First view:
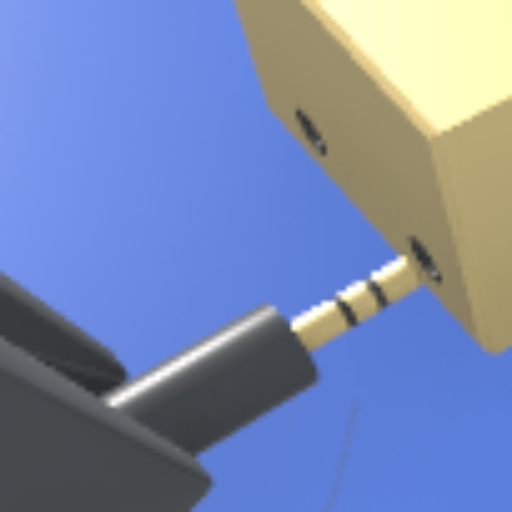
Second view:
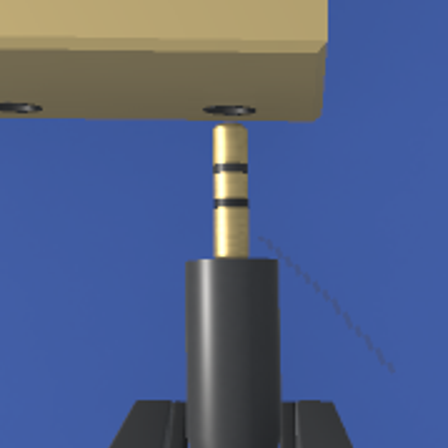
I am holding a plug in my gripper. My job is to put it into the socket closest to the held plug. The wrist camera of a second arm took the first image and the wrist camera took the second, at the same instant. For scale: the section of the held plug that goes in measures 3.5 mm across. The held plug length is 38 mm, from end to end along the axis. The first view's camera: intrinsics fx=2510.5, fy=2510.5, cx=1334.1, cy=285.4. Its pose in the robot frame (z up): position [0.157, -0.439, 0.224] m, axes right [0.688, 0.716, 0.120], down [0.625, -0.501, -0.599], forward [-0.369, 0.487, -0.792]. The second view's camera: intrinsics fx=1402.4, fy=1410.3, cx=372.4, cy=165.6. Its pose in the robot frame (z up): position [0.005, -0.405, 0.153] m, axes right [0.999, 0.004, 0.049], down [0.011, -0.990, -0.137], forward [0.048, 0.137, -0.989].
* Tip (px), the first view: (414, 270)
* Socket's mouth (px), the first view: (425, 259)
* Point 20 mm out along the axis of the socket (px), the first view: (244, 360)
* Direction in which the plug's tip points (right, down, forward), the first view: [0.69, -0.52, 0.50]
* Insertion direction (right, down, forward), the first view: [0.72, -0.50, 0.49]
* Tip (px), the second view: (229, 124)
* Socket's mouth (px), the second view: (229, 110)
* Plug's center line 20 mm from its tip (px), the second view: (232, 321)
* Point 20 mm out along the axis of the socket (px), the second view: (226, 307)
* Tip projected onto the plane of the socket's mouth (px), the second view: (230, 111)
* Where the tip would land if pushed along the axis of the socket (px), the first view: (426, 263)

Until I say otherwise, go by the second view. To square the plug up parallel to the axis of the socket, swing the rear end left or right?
Left

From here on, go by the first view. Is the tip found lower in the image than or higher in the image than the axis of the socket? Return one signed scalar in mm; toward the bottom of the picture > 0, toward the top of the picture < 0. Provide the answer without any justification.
+0.4
